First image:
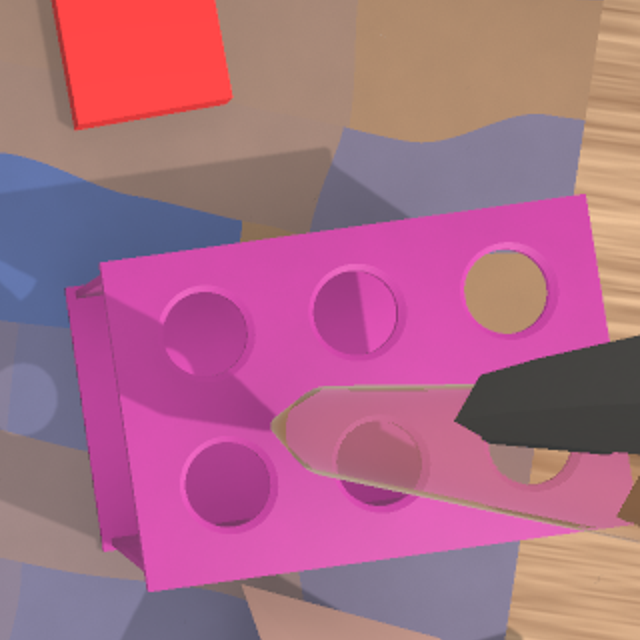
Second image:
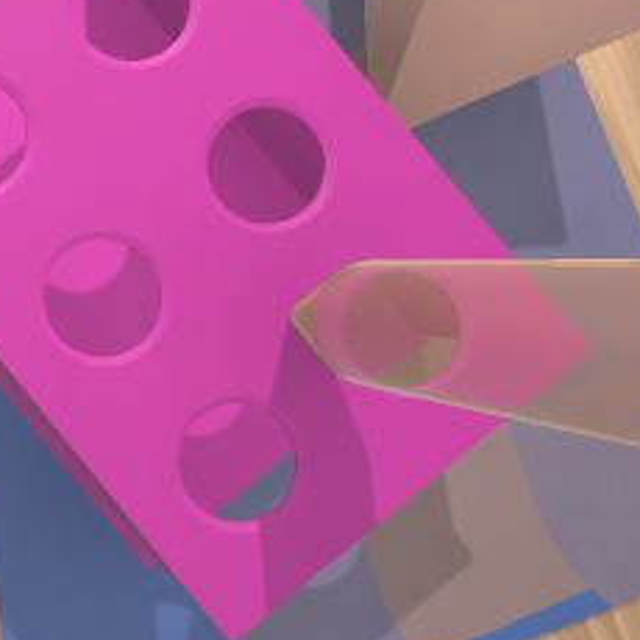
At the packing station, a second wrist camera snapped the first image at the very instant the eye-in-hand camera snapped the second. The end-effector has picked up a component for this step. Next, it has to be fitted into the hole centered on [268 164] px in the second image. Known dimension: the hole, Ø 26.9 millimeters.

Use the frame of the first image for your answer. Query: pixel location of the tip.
(280, 426)
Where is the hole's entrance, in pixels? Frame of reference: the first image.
(381, 463)
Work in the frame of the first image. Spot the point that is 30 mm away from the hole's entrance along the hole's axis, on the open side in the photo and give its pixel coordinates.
(471, 478)
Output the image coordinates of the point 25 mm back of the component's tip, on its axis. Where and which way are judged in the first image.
(338, 431)
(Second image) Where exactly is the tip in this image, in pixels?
(304, 316)
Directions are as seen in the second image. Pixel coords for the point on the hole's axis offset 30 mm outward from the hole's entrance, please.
(358, 145)
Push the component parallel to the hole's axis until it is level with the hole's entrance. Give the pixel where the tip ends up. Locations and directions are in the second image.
(299, 315)
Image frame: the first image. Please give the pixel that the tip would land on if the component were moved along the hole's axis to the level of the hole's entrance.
(276, 425)
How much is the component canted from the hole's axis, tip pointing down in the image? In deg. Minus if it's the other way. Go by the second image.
0
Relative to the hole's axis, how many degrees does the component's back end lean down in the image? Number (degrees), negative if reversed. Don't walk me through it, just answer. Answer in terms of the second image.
0
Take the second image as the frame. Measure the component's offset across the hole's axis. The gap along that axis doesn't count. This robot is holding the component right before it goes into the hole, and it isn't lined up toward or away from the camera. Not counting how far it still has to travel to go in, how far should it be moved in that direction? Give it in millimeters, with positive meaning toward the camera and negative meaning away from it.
+4.9 mm
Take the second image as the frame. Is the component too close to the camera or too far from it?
Too far
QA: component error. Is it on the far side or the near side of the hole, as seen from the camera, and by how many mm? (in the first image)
Near side, 34.0 mm
